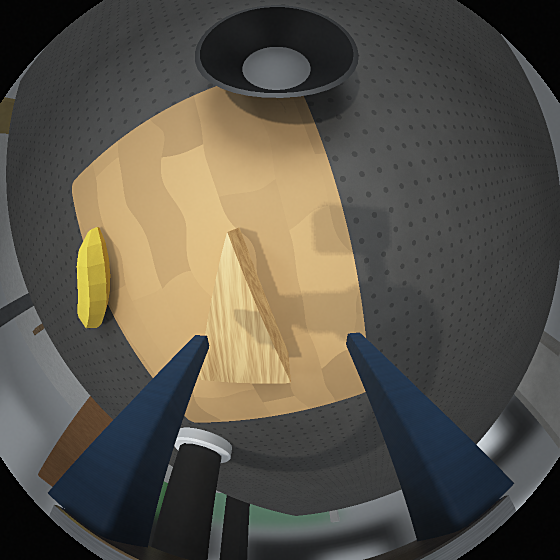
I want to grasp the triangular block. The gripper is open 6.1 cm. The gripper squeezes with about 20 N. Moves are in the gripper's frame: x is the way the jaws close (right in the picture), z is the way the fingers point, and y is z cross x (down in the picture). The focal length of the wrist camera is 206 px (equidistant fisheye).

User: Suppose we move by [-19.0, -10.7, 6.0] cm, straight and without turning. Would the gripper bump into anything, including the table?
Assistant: No
